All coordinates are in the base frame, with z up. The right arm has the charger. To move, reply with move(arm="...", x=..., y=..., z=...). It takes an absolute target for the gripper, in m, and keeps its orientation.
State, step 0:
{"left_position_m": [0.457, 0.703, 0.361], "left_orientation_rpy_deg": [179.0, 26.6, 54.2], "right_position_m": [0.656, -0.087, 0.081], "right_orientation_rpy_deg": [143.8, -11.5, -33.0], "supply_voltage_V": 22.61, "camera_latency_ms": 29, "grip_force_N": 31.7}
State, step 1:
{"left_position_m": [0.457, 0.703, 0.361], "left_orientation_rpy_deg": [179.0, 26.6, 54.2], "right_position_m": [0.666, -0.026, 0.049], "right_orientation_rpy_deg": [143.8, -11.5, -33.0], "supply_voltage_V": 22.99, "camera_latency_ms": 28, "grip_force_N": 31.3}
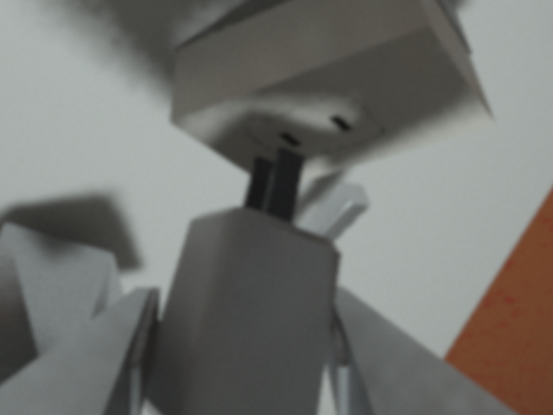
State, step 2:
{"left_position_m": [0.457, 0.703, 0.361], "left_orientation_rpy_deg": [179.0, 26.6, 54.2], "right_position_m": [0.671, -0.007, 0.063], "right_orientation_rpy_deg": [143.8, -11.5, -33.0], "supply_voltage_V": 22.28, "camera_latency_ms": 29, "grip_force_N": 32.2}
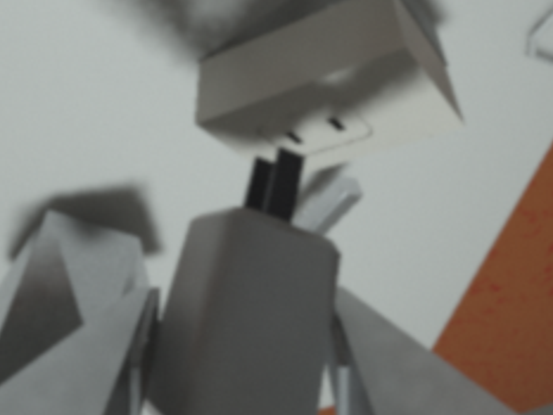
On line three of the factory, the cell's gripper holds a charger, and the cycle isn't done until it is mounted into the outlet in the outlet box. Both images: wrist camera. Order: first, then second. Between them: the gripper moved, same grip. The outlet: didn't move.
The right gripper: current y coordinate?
-0.007
